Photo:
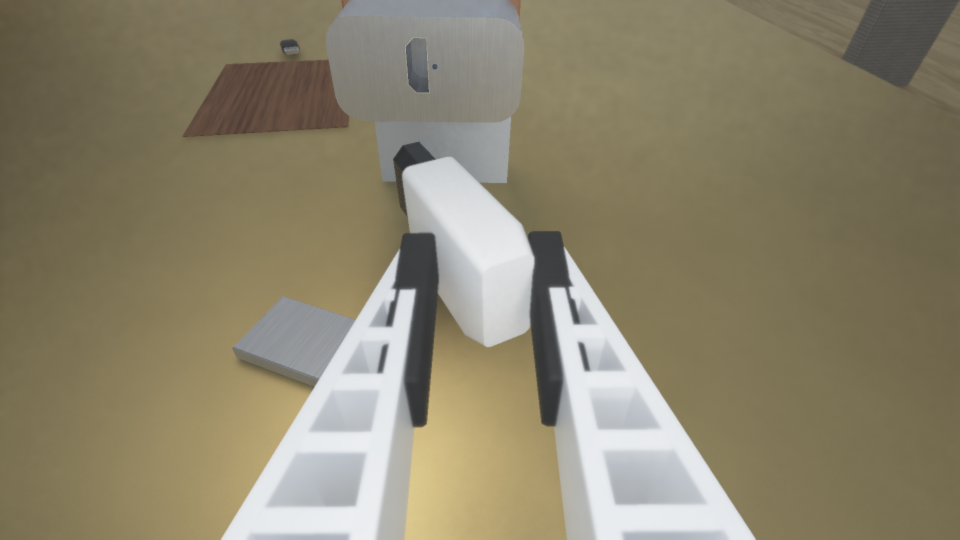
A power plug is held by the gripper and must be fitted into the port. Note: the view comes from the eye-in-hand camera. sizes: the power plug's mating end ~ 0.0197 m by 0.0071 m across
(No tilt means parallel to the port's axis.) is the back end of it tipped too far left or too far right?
right

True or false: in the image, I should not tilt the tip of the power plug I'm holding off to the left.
True

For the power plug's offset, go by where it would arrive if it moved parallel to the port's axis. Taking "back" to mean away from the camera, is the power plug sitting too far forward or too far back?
too far forward

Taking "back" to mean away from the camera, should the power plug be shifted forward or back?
back

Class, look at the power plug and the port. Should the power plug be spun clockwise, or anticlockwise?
clockwise

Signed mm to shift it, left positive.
5 mm

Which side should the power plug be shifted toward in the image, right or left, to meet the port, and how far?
Left, 5 mm

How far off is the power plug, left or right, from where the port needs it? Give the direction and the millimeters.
5 mm right

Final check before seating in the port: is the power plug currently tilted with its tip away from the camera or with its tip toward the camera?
It is tilted with its tip 11° away from the camera.
